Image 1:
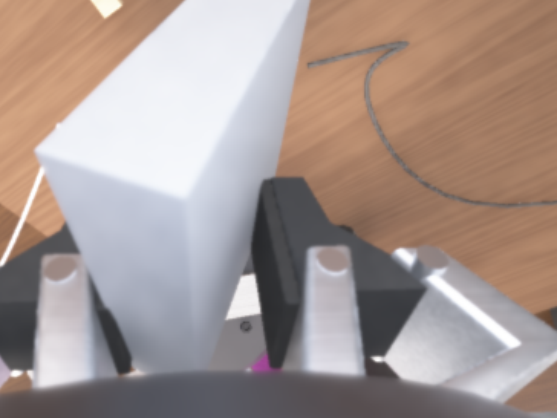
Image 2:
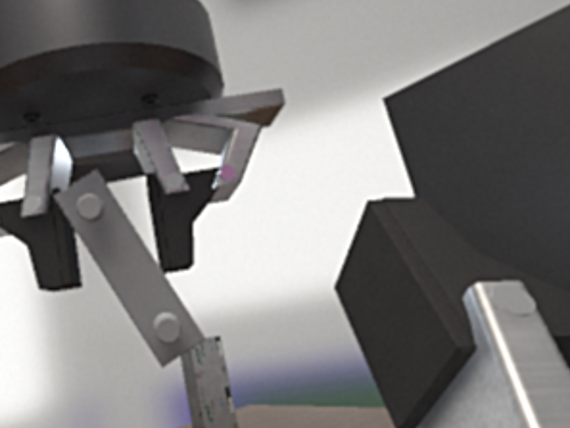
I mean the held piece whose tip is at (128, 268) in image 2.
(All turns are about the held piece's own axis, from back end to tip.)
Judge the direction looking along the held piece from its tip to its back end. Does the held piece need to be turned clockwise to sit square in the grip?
yes

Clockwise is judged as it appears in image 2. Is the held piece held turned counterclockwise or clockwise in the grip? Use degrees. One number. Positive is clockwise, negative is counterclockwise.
-23.7

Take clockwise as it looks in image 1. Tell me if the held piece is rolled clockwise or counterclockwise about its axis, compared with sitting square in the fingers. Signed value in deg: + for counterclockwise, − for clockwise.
-23.7

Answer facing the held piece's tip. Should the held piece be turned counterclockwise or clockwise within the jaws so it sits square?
clockwise

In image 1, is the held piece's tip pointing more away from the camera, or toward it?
away
